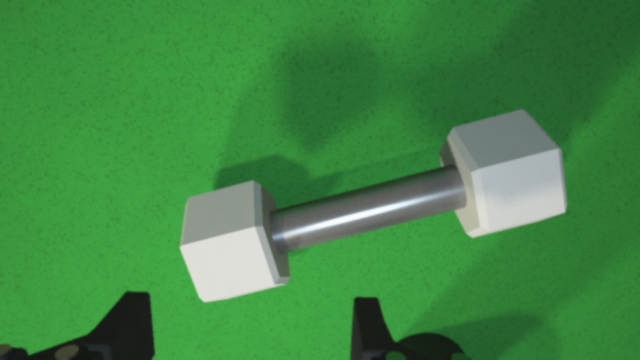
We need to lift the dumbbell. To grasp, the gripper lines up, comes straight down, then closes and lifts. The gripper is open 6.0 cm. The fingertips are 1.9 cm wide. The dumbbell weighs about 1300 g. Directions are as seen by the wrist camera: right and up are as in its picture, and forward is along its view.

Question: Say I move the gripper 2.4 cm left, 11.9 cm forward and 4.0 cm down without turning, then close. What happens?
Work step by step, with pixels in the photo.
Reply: Open fingertips: (197, 317) and (296, 319)
Their height above the table: 1.7 cm
Way in: clear.
Between the pads: nothing. They close 1.0 cm to the side of it.
Answer: The fingers miss it, and close on air.

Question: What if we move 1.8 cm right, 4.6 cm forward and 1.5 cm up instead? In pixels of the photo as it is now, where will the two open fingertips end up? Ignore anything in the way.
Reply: (242, 246) and (385, 250)

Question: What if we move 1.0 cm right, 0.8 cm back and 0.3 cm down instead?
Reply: (175, 346) and (387, 350)
